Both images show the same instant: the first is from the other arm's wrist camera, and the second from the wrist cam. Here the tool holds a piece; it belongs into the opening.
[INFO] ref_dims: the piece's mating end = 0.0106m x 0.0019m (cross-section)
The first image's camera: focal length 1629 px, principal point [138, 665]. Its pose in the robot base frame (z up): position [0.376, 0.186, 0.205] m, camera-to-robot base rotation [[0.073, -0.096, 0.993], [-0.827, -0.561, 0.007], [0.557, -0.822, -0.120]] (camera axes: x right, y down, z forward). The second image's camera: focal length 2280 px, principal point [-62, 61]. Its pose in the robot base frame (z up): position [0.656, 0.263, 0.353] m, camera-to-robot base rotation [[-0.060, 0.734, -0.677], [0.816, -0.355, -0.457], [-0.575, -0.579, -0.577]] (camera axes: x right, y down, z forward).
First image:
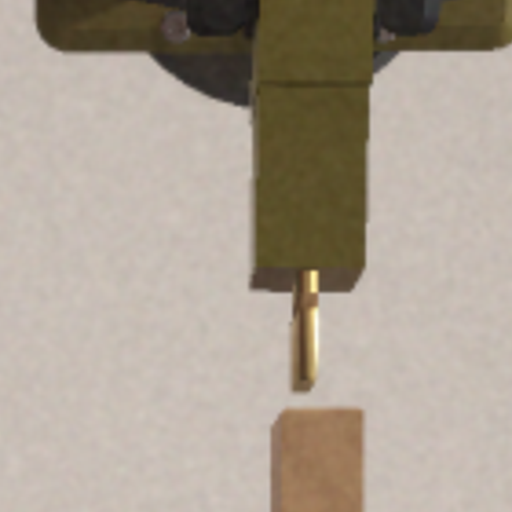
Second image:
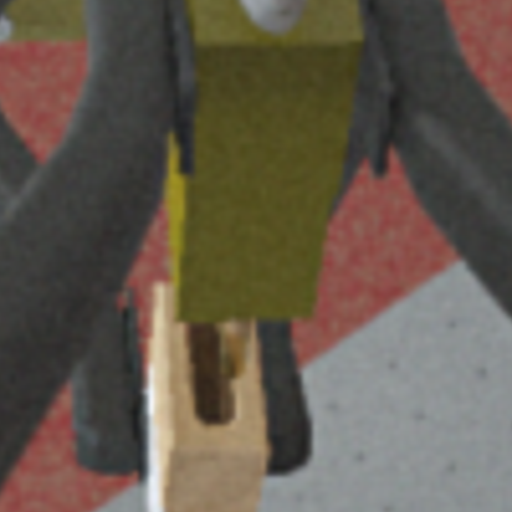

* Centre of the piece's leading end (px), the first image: [302, 387]
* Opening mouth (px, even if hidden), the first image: [315, 415]
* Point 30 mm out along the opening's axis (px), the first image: [316, 116]
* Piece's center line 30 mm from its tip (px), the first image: [309, 85]
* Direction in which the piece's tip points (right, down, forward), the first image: [-0.02, 1.00, 0.05]
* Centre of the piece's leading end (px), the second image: [229, 326]
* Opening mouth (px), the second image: [211, 363]
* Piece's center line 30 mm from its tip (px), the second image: [254, 98]
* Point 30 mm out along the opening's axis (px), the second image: [242, 137]
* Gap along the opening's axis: 2.7 mm
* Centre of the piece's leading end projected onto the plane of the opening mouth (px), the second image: [227, 344]
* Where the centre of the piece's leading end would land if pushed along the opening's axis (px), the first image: [302, 414]

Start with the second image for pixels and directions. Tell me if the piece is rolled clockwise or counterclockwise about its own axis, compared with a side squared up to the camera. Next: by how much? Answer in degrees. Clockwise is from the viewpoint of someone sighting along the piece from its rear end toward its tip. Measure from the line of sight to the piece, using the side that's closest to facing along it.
Counterclockwise, 9 deg

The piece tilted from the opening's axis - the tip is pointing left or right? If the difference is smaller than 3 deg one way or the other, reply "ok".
ok

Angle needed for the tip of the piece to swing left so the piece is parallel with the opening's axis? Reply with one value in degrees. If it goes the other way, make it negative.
1

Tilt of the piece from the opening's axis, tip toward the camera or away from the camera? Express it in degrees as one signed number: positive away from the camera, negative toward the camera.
1

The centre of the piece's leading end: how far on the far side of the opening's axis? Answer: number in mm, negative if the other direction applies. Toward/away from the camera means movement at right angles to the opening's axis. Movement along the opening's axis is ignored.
2.0

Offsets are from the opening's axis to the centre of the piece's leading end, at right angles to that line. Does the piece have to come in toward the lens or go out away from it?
in

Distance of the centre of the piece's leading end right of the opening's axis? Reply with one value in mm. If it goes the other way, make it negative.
1.1

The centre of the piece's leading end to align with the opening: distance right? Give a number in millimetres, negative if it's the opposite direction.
-1.1

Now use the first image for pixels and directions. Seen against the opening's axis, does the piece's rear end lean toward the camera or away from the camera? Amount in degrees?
Away, 1 deg
